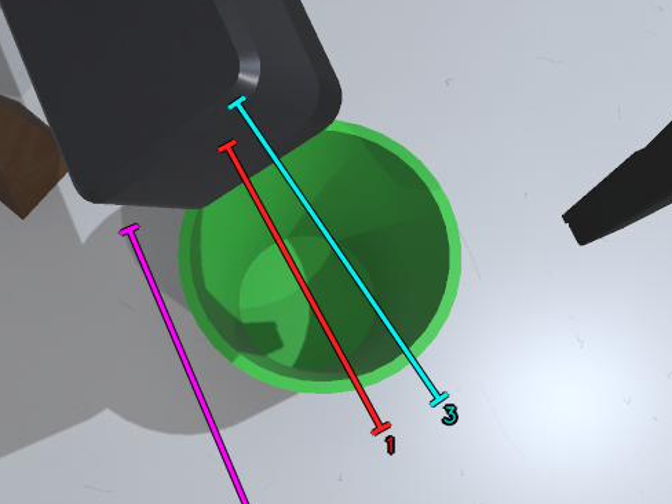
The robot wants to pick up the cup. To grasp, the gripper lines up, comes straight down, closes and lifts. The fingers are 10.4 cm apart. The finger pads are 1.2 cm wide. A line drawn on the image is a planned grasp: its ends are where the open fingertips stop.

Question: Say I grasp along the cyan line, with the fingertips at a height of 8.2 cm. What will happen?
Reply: The fingers miss it, and close on air.
